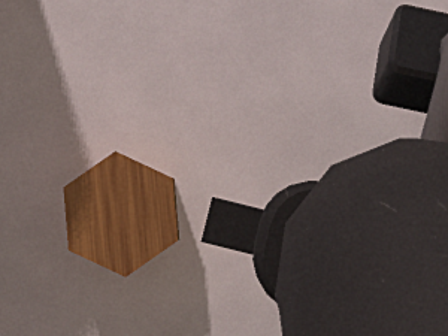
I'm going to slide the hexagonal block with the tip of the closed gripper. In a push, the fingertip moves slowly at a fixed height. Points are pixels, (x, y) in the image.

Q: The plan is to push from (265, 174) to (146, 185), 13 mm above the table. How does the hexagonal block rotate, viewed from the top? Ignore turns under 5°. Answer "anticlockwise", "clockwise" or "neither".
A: anticlockwise
